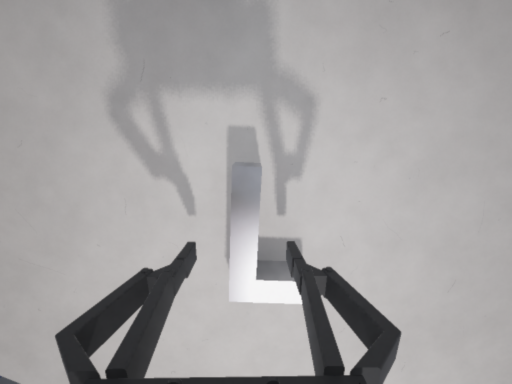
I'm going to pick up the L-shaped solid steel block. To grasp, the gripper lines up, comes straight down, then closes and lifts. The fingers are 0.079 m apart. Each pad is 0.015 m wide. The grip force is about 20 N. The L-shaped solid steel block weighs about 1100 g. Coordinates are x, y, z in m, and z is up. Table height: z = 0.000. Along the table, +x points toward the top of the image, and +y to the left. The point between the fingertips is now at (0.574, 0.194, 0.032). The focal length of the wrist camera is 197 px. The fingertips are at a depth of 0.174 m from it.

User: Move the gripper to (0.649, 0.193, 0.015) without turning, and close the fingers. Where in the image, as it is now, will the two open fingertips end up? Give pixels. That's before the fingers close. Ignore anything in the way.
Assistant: (197, 162) and (288, 162)

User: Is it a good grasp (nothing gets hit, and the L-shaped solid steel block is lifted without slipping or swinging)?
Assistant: No.
